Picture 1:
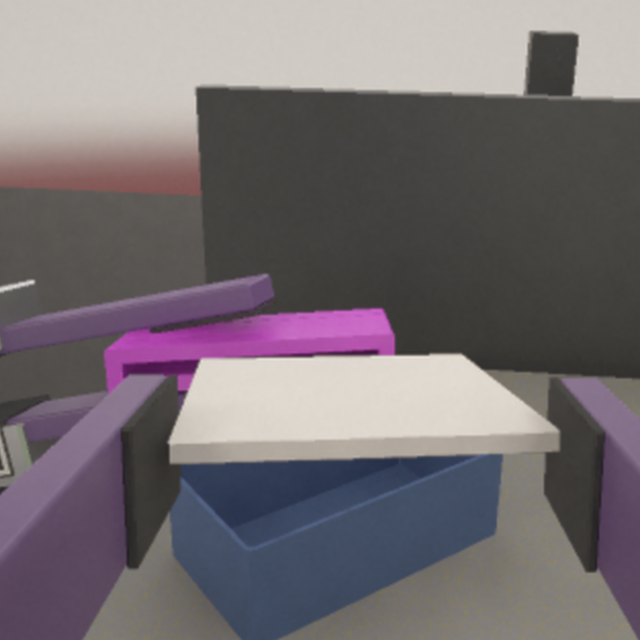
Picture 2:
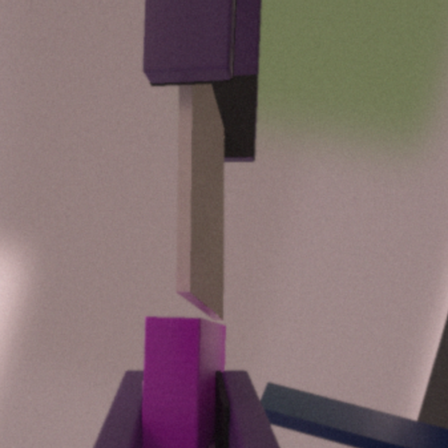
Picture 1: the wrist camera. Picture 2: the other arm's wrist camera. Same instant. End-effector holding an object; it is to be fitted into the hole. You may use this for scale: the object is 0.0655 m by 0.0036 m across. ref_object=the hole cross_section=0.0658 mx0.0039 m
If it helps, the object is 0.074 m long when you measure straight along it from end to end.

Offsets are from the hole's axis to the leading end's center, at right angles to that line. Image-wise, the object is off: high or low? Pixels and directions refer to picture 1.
High
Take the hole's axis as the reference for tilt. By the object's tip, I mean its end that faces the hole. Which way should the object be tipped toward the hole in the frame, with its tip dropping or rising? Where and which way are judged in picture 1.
rising
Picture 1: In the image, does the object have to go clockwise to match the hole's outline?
No.
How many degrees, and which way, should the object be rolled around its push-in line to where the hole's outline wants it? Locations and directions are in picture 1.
3° counterclockwise.
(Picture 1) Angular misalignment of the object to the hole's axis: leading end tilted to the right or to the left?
Left
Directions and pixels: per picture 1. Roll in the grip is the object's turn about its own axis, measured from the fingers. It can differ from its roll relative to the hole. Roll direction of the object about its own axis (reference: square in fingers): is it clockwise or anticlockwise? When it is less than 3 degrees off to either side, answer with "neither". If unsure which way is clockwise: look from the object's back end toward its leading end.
neither
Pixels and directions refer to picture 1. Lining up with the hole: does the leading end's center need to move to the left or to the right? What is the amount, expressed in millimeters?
Left, 21.0 mm
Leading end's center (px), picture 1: (333, 363)
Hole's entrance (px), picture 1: (251, 364)
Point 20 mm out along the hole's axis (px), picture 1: (244, 383)
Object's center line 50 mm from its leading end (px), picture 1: (354, 412)
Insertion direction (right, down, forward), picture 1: [-0.04, -0.17, 0.99]
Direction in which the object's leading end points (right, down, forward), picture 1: [-0.12, -0.13, 0.98]
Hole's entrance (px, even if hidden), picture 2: (194, 322)
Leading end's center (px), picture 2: (204, 309)
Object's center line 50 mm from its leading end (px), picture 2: (205, 154)
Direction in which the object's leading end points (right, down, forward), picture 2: [-0.01, 0.99, -0.11]
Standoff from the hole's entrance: 4.7 mm
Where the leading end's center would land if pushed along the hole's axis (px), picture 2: (203, 324)
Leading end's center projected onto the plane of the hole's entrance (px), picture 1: (333, 359)
